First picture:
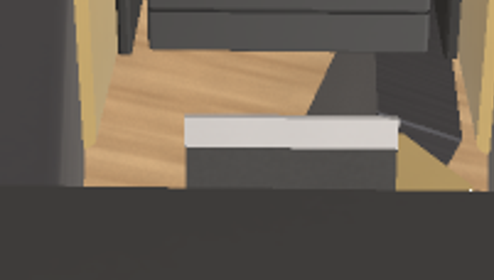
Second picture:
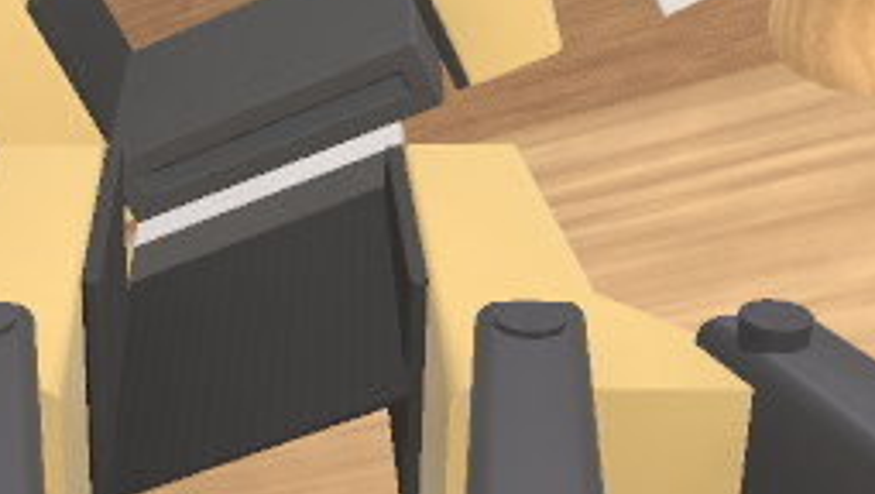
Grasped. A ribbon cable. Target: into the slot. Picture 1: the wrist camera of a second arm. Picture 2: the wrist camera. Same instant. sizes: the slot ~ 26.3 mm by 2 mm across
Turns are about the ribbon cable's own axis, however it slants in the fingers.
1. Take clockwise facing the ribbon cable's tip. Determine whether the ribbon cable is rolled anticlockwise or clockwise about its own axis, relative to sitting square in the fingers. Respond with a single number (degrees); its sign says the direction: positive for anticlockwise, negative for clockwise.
-25.2

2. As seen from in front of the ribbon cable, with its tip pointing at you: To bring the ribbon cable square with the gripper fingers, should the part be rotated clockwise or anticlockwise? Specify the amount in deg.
Anticlockwise, 25.2 degrees
